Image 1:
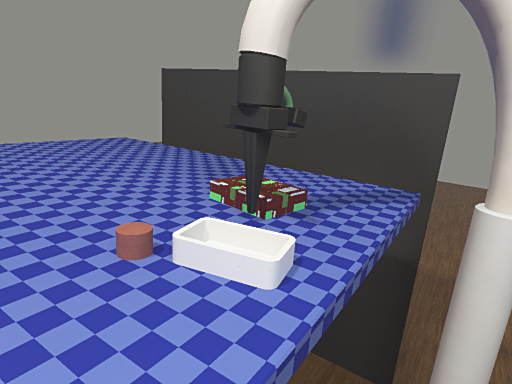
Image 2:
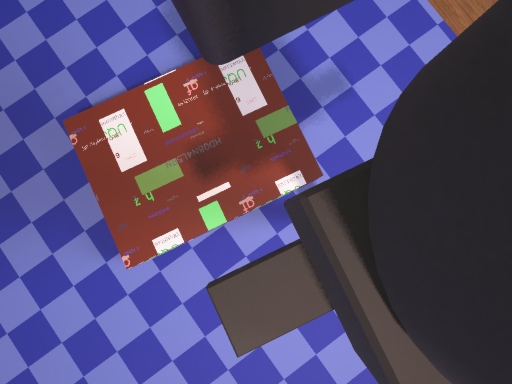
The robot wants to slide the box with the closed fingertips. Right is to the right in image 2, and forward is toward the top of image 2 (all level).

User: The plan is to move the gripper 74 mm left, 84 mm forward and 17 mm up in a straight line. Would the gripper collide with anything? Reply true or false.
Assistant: true
